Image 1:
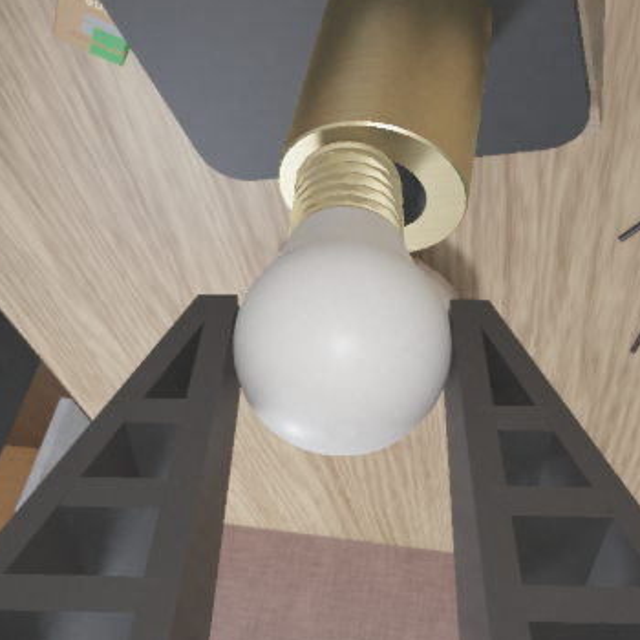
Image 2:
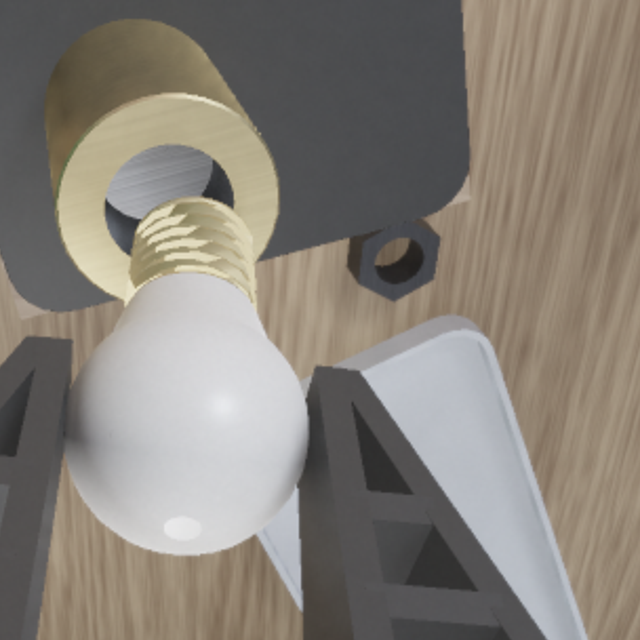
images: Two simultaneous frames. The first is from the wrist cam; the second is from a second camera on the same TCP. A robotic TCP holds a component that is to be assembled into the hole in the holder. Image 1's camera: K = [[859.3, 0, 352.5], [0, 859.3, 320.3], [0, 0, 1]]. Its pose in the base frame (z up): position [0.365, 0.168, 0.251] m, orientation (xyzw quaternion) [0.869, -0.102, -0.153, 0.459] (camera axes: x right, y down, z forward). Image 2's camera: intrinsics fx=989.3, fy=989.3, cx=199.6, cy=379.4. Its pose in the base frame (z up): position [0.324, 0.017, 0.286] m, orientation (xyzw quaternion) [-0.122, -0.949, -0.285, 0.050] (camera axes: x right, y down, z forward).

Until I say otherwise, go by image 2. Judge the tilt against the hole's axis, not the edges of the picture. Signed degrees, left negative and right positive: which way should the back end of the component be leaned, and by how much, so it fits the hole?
+14°
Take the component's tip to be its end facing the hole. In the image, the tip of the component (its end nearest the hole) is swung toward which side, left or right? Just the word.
right
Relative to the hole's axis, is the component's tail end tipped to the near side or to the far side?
far side
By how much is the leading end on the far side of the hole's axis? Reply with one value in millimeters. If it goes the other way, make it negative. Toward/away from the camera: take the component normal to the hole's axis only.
5.3
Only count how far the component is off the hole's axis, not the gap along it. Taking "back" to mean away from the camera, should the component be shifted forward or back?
forward
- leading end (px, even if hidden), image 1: (348, 184)
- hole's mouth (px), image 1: (371, 194)
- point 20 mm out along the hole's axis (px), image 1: (349, 296)
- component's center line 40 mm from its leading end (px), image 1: (341, 376)
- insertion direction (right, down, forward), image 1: [0.17, -0.83, 0.53]
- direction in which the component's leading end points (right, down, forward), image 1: [0.02, -0.70, 0.72]
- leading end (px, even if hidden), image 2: (192, 244)
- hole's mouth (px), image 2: (169, 208)
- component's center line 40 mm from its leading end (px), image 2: (185, 465)
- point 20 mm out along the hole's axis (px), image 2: (193, 272)
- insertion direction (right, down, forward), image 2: [-0.17, -0.53, 0.83]
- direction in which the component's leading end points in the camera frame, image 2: [0.02, -0.70, 0.72]
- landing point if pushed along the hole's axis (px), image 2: (190, 238)
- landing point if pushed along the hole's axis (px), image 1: (350, 174)
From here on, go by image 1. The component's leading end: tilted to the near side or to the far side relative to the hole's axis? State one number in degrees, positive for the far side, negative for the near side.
14
